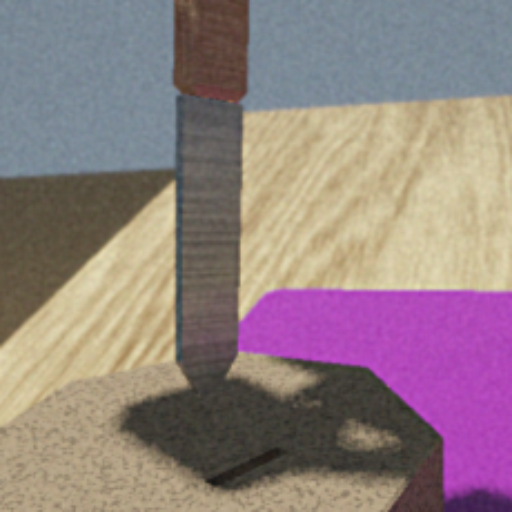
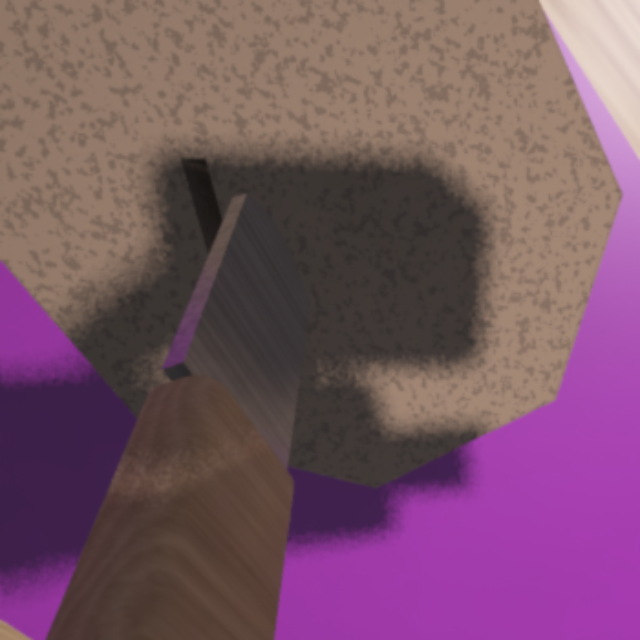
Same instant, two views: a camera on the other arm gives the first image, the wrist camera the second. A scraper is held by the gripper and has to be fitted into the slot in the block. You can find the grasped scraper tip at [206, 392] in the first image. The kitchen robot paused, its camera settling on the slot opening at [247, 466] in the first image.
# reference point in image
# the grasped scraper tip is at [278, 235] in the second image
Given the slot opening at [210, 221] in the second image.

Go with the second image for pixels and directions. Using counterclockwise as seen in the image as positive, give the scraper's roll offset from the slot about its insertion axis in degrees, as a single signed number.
13
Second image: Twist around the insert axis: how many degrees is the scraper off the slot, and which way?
13°, counterclockwise
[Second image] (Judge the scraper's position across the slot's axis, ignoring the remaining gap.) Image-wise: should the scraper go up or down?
Up
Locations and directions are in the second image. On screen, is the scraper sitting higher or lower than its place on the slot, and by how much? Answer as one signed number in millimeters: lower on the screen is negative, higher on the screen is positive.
-5 mm
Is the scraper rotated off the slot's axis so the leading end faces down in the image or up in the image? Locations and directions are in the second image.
Up
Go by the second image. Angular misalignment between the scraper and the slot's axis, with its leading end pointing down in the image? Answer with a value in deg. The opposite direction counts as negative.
-16
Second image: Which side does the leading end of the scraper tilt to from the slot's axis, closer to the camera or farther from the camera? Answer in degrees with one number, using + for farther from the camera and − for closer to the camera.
+3
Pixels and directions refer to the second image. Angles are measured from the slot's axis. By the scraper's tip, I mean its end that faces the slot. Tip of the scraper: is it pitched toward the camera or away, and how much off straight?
Away, 3°
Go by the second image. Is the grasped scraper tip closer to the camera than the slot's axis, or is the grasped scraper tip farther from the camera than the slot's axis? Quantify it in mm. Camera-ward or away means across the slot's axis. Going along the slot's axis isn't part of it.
Closer, 14 mm
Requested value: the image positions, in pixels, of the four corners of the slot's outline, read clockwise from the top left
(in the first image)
[204, 481], [277, 446], [289, 451], [215, 487]
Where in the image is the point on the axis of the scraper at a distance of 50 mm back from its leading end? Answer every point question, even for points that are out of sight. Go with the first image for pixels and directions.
[210, 157]
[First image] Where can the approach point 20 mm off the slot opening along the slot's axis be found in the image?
[237, 383]
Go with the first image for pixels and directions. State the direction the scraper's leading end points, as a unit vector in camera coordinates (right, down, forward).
[-0.04, 0.96, 0.29]
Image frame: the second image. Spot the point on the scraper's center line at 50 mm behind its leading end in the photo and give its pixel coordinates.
[240, 385]
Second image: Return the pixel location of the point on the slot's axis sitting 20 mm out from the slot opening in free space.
[164, 232]
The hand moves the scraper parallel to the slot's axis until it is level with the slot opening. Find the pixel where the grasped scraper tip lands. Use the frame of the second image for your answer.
[298, 228]
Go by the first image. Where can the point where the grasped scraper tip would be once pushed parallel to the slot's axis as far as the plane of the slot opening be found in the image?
[214, 443]
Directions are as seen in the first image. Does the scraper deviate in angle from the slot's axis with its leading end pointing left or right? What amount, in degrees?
Left, 9 degrees
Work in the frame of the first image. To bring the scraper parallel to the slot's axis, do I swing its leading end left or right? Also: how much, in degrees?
Right, 9 degrees
